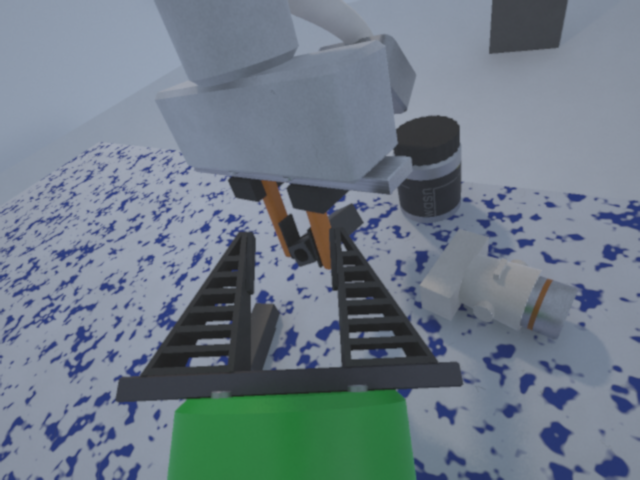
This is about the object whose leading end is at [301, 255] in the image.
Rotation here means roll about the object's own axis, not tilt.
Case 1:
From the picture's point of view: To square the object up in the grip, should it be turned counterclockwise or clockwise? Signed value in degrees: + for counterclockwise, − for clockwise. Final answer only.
-28
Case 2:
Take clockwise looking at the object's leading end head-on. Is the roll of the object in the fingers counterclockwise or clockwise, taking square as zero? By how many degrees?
Counterclockwise, 28°
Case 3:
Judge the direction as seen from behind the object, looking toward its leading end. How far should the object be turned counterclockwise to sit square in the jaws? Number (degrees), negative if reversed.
28
